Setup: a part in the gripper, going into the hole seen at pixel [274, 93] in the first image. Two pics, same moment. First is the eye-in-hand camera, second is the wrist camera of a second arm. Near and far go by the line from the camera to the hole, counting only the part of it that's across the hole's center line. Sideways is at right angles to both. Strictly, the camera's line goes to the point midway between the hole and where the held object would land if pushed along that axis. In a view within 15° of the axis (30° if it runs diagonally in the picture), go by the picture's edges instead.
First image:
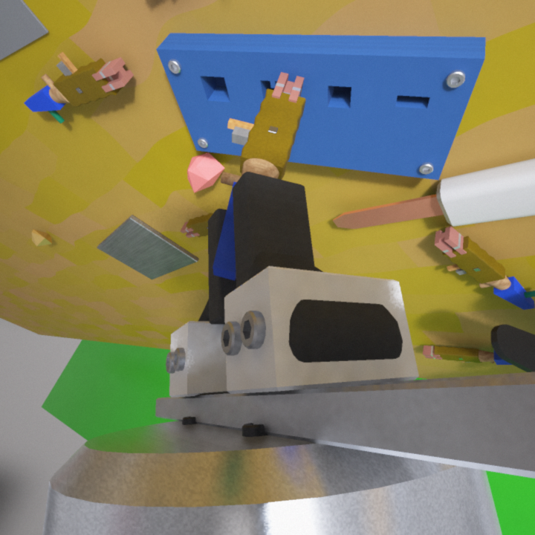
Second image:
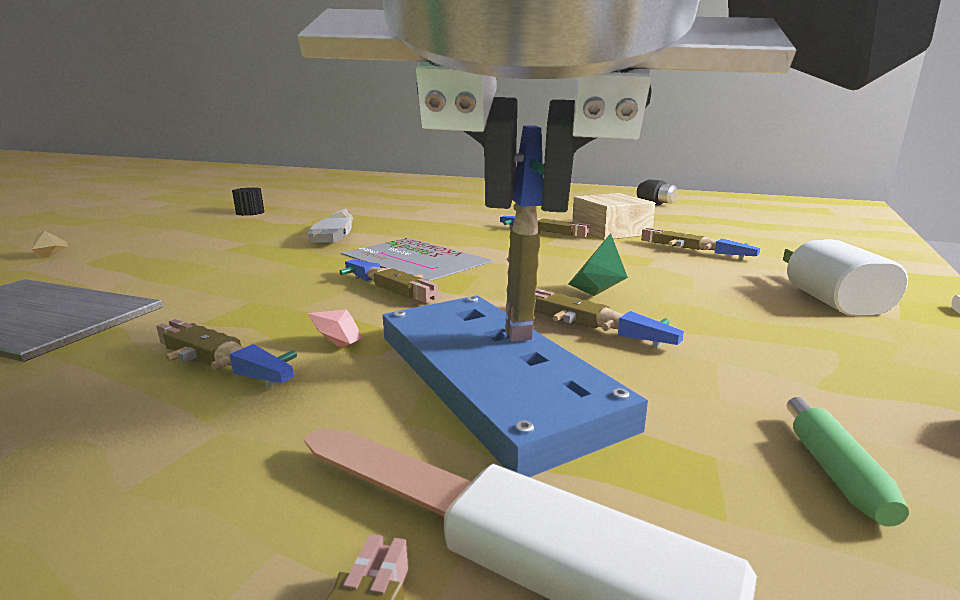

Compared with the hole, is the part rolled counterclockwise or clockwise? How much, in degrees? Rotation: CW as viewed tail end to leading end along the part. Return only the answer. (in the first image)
Clockwise, 14°
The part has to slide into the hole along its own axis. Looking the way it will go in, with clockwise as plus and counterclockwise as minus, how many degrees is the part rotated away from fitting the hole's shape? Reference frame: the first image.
+14°
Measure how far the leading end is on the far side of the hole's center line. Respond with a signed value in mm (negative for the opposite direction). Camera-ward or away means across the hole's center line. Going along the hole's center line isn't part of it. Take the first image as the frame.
-7.0
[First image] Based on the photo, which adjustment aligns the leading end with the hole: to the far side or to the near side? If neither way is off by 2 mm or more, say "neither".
Far side
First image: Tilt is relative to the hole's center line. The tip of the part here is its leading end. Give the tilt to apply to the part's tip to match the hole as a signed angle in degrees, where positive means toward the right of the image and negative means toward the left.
+4°
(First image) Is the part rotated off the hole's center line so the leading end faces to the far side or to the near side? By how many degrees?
Far side, 2°
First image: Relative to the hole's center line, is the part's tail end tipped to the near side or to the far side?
Near side
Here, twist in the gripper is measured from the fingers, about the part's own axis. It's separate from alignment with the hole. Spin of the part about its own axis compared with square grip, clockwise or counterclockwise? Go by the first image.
Counterclockwise
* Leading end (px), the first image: (291, 85)
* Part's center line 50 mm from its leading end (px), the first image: (250, 198)
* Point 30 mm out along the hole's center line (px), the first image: (244, 151)
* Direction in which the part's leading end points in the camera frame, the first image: [0.24, -0.84, 0.49]
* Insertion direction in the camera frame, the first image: [0.31, -0.83, 0.47]
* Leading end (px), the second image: (518, 336)
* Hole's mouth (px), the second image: (498, 334)
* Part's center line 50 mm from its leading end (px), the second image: (527, 200)
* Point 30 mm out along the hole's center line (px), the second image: (498, 256)
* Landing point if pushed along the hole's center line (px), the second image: (518, 339)
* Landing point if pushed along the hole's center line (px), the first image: (292, 83)
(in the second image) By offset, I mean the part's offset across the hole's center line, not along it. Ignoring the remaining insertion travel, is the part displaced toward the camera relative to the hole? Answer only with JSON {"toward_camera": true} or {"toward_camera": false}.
{"toward_camera": true}
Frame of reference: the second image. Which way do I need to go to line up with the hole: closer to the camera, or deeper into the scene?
Deeper into the scene.
